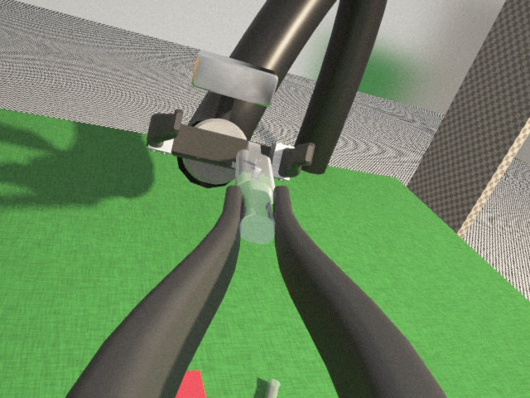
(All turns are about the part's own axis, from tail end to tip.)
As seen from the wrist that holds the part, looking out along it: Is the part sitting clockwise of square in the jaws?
yes
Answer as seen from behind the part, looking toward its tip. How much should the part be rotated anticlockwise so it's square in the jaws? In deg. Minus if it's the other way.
17.2
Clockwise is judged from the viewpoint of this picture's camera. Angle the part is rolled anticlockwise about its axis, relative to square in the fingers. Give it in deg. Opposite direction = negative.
-17.2
